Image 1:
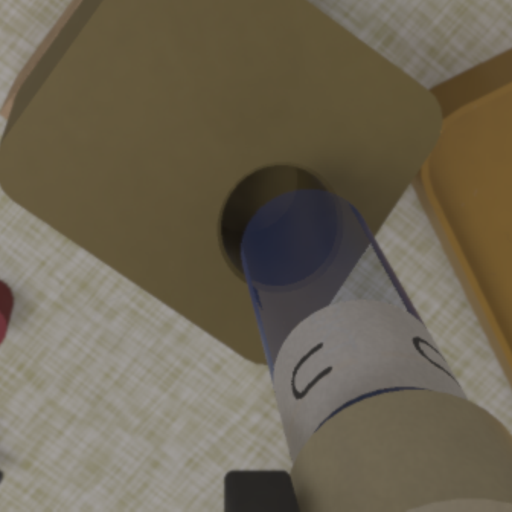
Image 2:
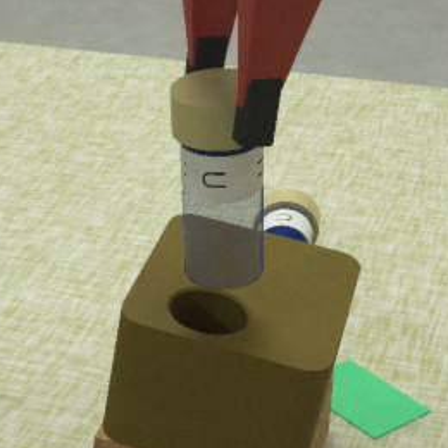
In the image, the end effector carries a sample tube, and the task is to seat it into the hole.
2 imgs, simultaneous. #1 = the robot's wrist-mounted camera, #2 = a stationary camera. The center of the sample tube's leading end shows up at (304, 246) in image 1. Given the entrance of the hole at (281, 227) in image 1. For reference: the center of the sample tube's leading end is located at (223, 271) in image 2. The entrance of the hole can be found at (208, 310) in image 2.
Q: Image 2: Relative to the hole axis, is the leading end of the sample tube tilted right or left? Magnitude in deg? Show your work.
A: Leading end at (223, 271)
50 mm back along its center line: (221, 144)
If it were straight, that would be at (249, 146)
The difference has a component of 28.3 px left
At about 3.01 px/mm, that's 28.3 / 3.01 = 9.4 mm
Its tail end leans asin(9.4 / 50) = 11° that way, so its leading end points right
Final answer: right, 11°
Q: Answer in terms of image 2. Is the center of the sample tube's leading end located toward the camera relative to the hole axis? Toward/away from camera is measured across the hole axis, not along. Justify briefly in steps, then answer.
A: Image 2: leading end at (223, 271), hole at (208, 310)
Image 1: leading end at (304, 246), hole at (281, 227)
Let g be the gap along the axis, d the offset away from image 2's camera, and s the offset to the right in image 2
s ≈ 2.4 mm
In image 2 it looks 14.6 mm out along the axis: 0.84 g + 0.55 d = 14.6
In image 1 it looks 5.8 mm out along the axis: 0.46 g - 0.8 d - 0.38 s = 5.8
Solving: g = 16.6 mm, d = 1.2 mm
Final answer: no
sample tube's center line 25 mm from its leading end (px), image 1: (339, 332)
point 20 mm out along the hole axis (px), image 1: (309, 267)
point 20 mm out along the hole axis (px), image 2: (218, 263)
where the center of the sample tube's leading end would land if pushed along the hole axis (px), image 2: (215, 309)
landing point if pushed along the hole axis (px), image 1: (281, 215)
